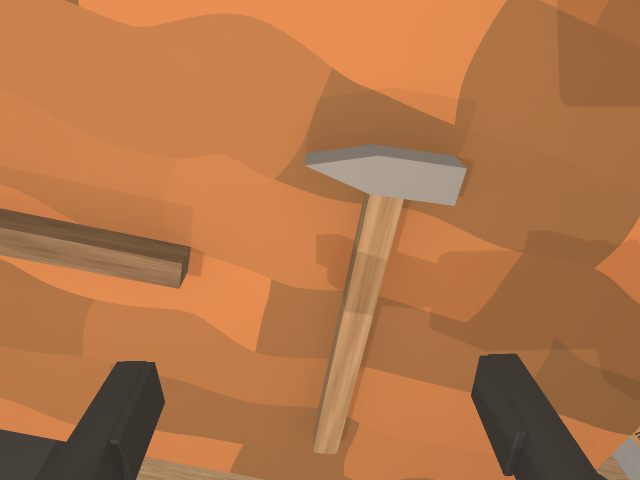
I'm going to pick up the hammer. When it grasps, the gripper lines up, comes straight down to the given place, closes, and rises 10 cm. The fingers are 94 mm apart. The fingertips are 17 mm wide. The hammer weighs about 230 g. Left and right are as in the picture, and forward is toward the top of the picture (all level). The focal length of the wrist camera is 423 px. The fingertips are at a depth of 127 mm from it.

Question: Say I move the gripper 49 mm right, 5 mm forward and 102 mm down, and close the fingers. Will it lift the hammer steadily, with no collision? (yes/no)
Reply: no

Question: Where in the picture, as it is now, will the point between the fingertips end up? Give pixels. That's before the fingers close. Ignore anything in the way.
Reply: (412, 218)

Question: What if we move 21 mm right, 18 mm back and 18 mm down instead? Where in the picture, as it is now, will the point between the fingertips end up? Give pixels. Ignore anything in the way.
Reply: (375, 376)

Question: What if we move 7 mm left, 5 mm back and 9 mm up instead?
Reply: (295, 415)

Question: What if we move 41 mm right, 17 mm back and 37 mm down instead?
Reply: (420, 337)
